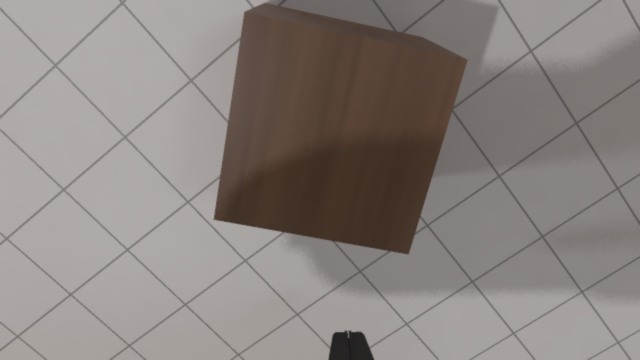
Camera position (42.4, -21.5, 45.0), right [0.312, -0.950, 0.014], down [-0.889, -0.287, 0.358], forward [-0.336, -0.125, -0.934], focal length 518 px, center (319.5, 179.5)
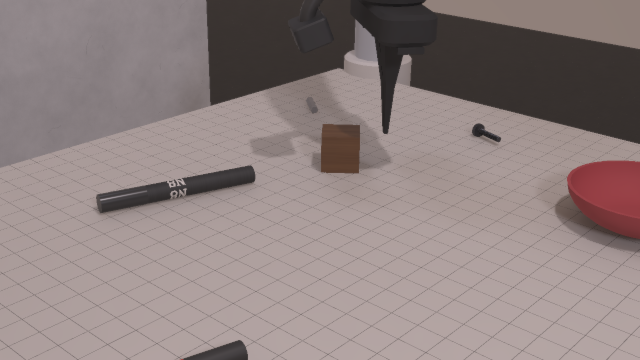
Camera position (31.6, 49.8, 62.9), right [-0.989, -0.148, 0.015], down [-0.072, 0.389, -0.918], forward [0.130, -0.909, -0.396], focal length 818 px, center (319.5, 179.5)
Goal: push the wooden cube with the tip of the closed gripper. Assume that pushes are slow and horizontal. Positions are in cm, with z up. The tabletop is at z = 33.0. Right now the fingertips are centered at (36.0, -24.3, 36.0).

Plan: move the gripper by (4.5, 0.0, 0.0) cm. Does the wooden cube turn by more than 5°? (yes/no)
yes
